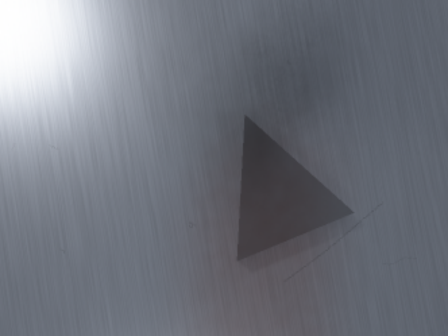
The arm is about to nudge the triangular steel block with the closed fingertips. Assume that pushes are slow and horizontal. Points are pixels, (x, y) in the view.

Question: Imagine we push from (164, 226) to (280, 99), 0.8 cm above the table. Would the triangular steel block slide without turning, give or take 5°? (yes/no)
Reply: no
